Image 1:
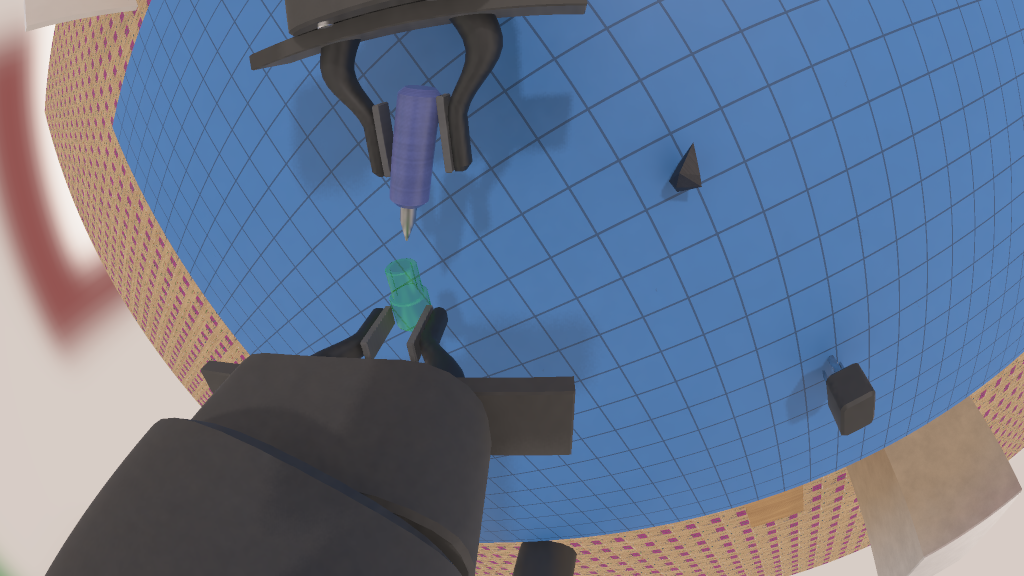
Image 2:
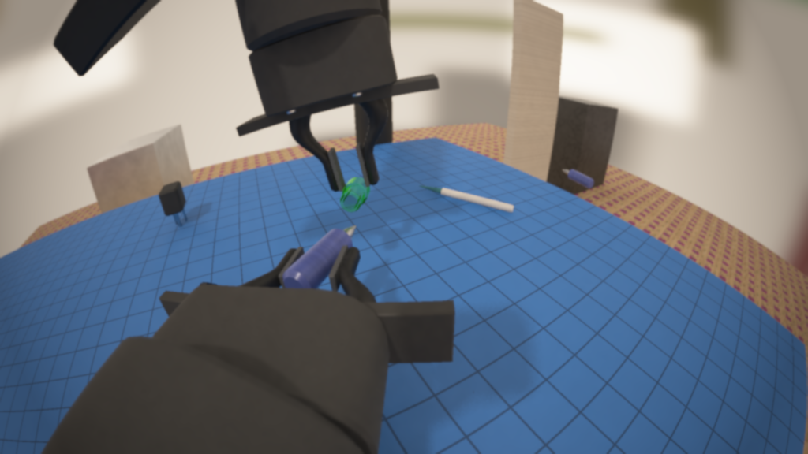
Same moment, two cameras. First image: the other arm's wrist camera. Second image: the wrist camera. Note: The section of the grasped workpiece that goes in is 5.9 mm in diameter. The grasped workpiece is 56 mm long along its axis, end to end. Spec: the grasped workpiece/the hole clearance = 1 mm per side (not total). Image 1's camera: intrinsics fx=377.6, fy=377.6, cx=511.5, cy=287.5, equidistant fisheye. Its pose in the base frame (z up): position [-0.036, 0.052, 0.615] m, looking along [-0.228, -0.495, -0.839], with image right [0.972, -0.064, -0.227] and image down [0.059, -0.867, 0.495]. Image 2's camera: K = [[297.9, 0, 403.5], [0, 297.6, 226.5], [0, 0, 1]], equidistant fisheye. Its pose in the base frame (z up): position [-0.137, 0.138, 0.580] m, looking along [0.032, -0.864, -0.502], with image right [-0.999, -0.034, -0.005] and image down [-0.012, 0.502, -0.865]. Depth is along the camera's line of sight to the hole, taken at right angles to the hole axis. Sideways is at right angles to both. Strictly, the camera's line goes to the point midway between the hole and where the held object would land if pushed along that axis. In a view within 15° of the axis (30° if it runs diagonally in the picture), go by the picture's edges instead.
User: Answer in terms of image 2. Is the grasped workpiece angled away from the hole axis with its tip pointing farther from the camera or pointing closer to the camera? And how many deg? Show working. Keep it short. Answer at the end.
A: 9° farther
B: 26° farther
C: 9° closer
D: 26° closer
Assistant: Tip at [355, 226]
50 mm back along its center line: [302, 279]
If it were straight, that would be at [333, 281]
The difference has a component of 14.4 px farther from the camera
At about 1.91 px/mm, that's 14.4 / 1.91 = 7.5 mm
Its rear end leans asin(7.5 / 50) = 9° that way, so its tip points closer to the camera
Answer: C

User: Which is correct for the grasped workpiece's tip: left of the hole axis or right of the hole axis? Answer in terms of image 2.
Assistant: Right

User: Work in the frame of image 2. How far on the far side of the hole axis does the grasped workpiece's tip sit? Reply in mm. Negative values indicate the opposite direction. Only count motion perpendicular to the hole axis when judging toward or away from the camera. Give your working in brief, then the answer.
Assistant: Image 2: tip at [355, 226], hole at [350, 202]
Image 1: tip at [406, 240], hole at [400, 266]
Let g be the gap along the axis, d the offset away from image 2's camera, and s the offset to the right in image 2
s ≈ 8.0 mm
In image 2 it looks 9.6 mm out along the axis: 0.41 g + 0.91 d - 0.06 s = 9.6
In image 1 it looks 8.6 mm out along the axis: 0.89 g + 0.21 d + 0.41 s = 8.6
Solving: g = 3.8 mm, d = 9.4 mm
Answer: 9.4
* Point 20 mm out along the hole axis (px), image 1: [386, 213]
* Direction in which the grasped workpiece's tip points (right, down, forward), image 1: [-0.19, 0.79, 0.58]
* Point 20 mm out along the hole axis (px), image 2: [341, 217]
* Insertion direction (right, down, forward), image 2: [0.03, -0.43, 0.90]
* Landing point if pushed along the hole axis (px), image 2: [356, 223]
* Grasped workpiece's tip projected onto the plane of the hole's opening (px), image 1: [408, 249]

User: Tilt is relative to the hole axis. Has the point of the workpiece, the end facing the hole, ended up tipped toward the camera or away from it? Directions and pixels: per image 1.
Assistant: Away from it

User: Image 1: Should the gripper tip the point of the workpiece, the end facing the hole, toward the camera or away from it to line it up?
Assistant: Toward the camera
